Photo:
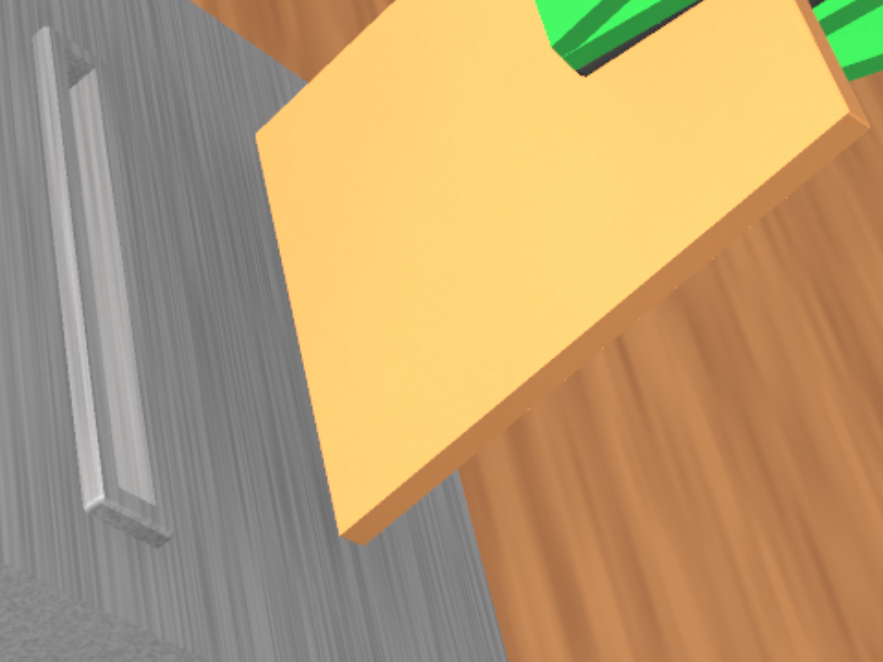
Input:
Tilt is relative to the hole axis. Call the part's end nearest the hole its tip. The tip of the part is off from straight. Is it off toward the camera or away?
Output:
away
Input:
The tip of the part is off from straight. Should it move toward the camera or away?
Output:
toward
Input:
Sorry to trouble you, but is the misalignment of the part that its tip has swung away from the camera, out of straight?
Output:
Yes
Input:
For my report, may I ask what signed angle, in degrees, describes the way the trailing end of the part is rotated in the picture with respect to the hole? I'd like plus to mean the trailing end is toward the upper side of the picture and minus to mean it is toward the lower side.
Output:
+4°
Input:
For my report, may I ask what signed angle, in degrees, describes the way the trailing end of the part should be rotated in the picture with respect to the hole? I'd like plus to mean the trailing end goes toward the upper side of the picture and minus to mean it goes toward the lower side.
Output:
-4°
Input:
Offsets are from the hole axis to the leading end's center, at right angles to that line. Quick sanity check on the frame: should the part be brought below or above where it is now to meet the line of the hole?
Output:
Above
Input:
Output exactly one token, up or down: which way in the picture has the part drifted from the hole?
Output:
down
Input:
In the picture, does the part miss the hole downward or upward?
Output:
It misses downward in the picture.
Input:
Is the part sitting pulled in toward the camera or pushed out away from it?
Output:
Pushed out away from the camera, 23.1 mm.
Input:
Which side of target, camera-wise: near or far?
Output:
Far.
